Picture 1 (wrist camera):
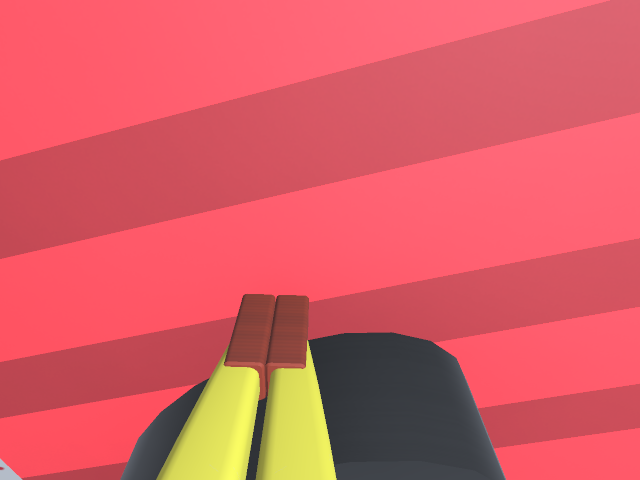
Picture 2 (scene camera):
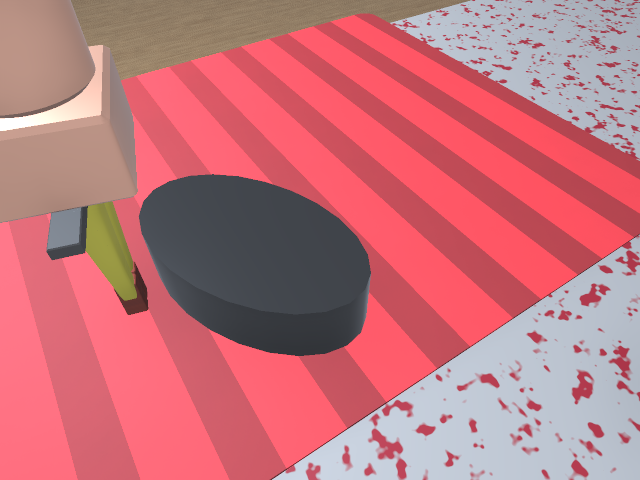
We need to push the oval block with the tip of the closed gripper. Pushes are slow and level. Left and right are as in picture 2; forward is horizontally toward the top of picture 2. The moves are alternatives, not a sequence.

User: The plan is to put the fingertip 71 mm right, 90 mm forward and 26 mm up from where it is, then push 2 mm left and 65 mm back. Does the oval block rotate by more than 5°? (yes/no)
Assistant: no

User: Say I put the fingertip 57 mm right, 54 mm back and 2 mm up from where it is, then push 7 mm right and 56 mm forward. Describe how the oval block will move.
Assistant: It slides along with almost no turn.

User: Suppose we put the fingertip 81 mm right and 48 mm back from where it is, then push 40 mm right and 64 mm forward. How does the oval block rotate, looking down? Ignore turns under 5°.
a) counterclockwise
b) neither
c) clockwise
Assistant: a

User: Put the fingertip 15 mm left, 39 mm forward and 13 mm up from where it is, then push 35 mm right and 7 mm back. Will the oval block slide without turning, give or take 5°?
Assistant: Yes.

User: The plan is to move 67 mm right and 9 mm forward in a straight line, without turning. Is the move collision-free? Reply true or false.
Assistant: false

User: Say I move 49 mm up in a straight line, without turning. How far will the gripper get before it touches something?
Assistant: All the way

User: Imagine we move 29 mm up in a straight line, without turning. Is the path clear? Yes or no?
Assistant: Yes

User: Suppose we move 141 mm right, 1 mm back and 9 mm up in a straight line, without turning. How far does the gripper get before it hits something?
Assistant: About 13 mm
